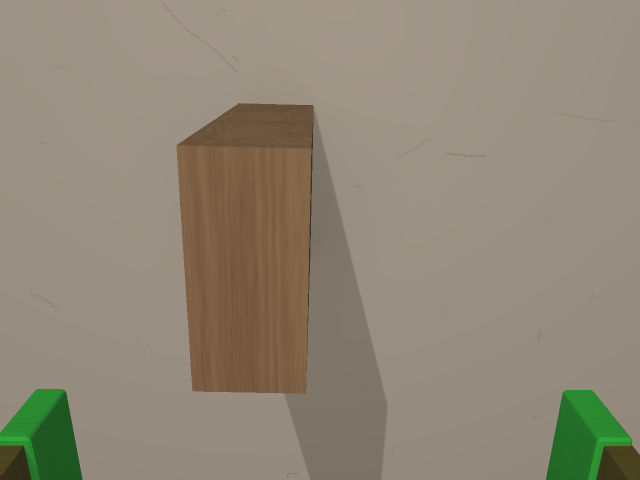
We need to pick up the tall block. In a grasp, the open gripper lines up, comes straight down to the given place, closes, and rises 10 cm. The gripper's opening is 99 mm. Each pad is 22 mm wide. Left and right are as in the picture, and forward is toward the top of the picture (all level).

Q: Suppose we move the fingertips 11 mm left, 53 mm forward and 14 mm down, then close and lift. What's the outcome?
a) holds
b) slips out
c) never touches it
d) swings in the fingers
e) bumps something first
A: a

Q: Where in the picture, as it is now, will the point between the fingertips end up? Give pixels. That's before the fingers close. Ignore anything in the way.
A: (261, 171)
